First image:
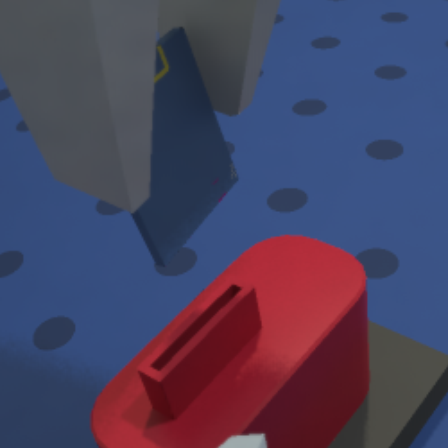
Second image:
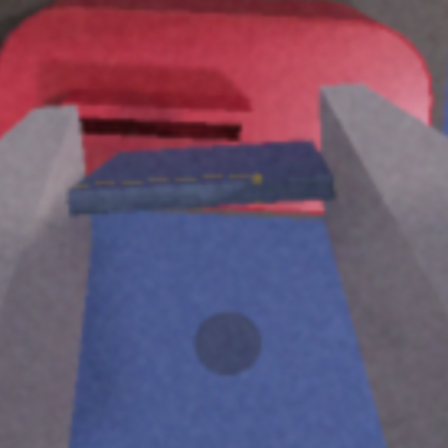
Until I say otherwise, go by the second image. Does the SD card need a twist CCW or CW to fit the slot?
It needs a 7° twist CW.
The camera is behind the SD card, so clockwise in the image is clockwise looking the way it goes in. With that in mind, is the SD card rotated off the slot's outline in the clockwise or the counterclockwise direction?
It's rotated off in the counterclockwise direction.
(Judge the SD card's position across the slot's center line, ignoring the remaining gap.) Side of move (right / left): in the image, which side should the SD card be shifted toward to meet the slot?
Left
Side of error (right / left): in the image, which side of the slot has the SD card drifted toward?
Right
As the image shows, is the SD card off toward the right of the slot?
Yes
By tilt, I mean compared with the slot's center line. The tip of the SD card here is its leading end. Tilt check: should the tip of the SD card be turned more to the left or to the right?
left
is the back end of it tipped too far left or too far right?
left
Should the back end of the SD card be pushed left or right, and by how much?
Right, 5°
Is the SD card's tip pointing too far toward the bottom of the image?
Yes
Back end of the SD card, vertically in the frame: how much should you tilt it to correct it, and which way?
8°, down
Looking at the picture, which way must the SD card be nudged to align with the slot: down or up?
Down
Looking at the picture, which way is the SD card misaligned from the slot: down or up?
Up
